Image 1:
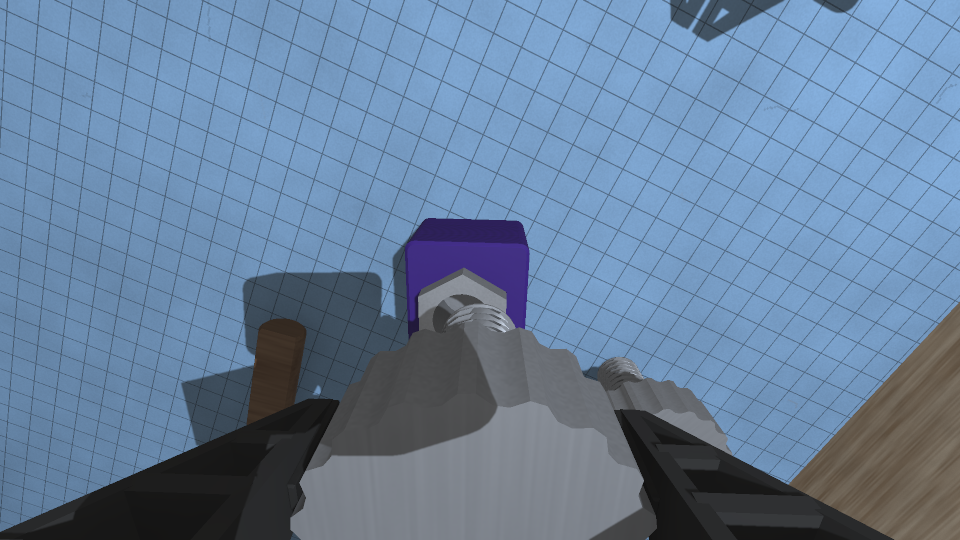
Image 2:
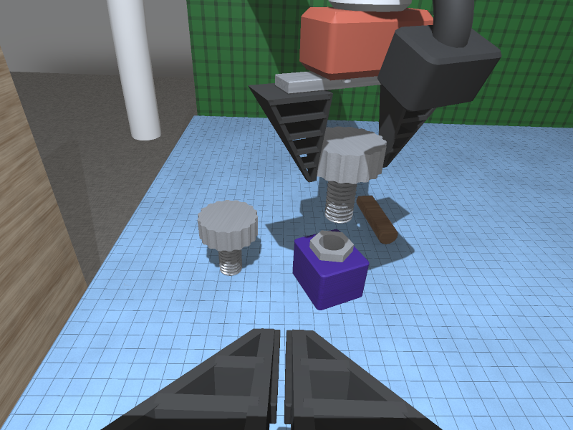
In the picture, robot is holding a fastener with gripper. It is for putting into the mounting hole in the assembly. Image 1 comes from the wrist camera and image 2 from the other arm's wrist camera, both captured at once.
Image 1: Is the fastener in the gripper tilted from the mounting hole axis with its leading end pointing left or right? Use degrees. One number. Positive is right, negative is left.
-1
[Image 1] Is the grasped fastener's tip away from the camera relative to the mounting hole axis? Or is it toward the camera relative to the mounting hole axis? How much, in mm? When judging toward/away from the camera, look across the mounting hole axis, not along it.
Toward, 14.3 mm
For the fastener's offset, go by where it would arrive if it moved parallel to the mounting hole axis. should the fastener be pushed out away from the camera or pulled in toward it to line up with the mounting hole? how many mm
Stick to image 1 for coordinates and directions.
pushed out away from the camera, 14.3 mm
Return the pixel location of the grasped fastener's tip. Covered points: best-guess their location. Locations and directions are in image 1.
(479, 336)
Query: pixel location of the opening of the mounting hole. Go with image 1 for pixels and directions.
(462, 321)
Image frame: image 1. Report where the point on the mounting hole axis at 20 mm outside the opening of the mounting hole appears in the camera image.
(457, 351)
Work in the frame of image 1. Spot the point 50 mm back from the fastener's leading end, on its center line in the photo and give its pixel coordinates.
(474, 502)
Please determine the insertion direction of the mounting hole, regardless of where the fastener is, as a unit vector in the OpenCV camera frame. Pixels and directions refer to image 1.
[0.04, -0.34, 0.94]
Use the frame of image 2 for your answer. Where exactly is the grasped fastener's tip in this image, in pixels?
(338, 216)
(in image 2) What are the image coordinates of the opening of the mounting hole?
(331, 242)
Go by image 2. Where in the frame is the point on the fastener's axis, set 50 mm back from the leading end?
(346, 150)
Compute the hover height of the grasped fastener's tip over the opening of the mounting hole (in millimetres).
35.2 mm
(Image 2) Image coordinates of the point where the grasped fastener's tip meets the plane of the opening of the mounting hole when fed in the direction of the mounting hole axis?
(333, 254)
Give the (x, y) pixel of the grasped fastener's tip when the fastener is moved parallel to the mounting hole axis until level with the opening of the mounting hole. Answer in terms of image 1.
(483, 285)
